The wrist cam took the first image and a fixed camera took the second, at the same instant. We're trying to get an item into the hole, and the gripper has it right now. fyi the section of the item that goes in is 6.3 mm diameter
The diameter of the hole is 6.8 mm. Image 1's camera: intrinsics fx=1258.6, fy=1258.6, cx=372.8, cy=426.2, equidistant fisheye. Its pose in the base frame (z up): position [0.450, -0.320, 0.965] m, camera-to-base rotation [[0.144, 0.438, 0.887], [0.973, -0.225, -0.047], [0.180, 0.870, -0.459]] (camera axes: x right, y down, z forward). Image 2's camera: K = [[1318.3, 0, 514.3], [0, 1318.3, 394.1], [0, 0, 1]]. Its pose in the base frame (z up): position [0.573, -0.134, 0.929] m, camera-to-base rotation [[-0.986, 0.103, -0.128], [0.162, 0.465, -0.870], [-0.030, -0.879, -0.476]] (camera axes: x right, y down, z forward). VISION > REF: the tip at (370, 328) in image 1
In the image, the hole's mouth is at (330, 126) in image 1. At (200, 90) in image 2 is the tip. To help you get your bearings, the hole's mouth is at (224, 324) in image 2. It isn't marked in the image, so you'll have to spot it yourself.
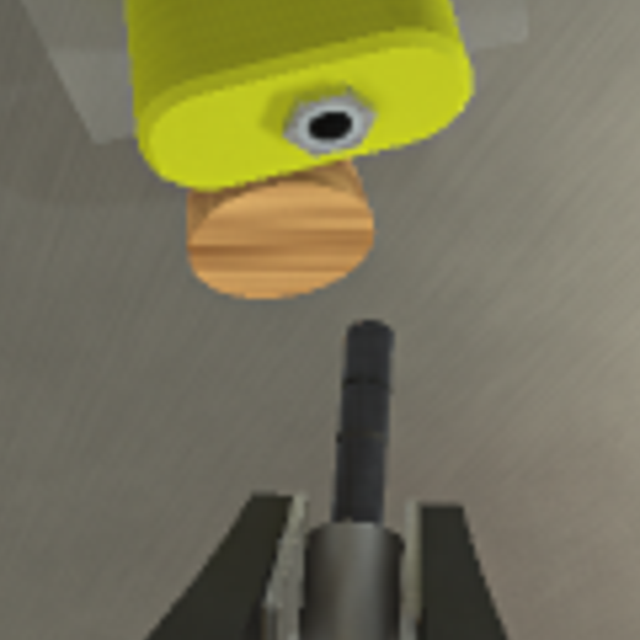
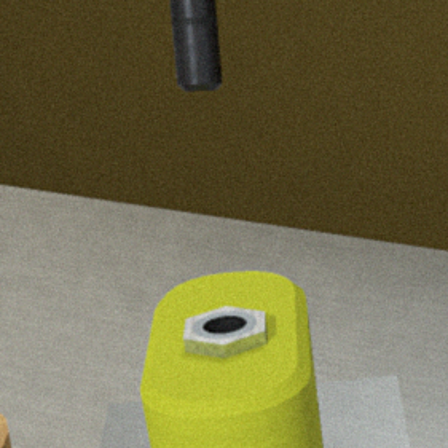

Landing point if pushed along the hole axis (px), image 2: (234, 322)
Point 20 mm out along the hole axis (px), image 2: (206, 202)
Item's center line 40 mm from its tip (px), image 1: (349, 620)
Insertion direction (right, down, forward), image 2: [0.03, 0.88, 0.48]
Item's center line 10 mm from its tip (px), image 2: (194, 17)
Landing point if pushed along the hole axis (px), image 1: (325, 120)
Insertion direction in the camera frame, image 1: [-0.18, -0.87, 0.46]
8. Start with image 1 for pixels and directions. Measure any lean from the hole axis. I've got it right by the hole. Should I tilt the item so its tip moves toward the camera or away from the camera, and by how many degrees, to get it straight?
Tip toward the camera, 2°
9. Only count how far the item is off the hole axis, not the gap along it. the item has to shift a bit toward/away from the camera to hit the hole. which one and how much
away, 1.4 mm
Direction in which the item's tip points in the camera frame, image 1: [0.06, -0.88, 0.47]
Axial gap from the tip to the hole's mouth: 36.6 mm
